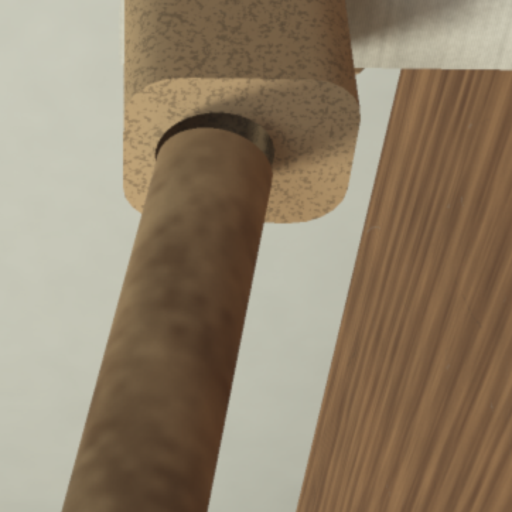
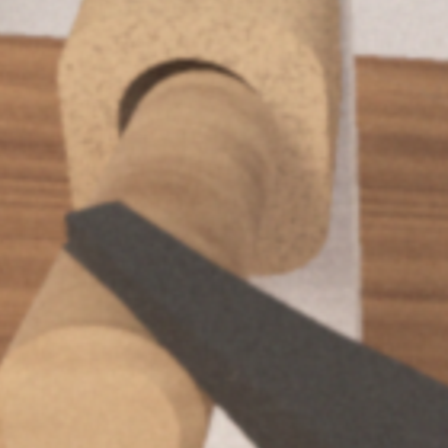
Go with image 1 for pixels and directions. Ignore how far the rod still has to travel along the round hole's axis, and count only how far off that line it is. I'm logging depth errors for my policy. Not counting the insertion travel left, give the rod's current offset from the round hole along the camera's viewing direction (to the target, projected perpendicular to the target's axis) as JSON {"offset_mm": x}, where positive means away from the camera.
{"offset_mm": -2.0}
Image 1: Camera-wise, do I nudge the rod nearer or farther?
farther
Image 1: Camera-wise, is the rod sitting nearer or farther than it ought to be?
nearer
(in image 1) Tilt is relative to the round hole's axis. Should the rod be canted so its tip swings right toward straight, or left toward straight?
Left
